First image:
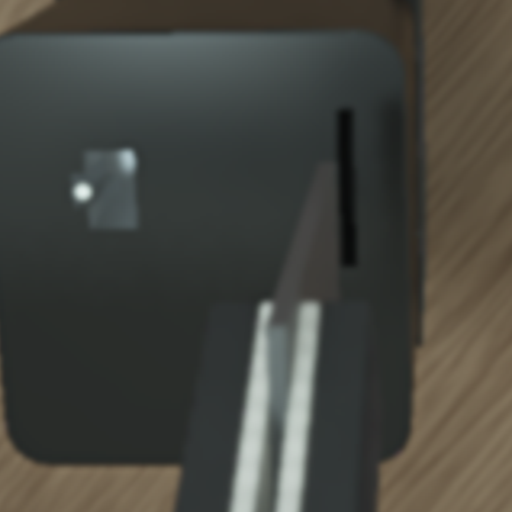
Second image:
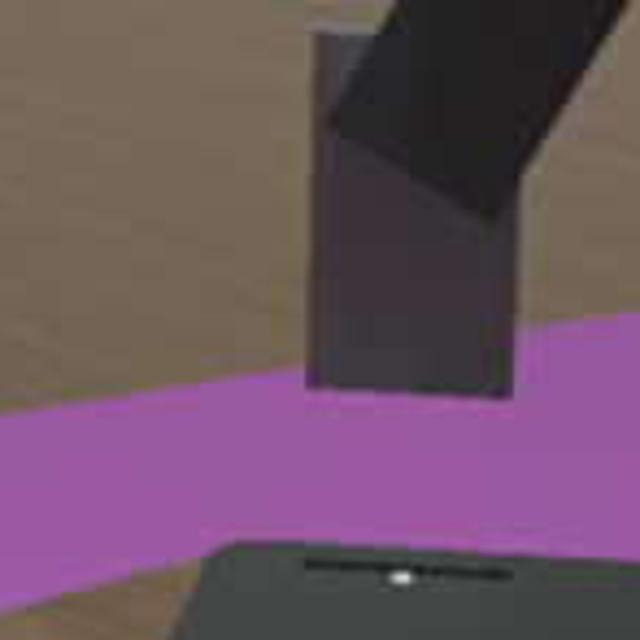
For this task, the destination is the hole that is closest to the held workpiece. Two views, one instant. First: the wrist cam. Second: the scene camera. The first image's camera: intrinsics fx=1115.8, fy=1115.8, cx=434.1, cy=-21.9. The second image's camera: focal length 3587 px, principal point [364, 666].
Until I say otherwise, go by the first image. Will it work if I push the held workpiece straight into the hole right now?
Yes. It's lined up and straight, so slide it straight in.
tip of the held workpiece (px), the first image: [330, 251]
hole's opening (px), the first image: [346, 189]
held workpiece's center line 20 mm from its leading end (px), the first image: [310, 329]
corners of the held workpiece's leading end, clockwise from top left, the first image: [318, 161], [335, 161], [340, 338], [325, 338]
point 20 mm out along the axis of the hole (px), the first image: [332, 247]
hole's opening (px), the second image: [405, 569]
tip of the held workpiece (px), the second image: [409, 392]
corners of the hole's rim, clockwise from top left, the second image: [303, 559], [510, 572], [508, 579], [300, 566]
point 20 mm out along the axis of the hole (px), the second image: [410, 406]
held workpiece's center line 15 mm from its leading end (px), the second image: [413, 266]
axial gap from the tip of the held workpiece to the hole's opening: 21.7 mm
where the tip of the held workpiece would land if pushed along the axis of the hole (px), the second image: [403, 569]
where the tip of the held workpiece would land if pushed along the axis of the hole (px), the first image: [345, 188]
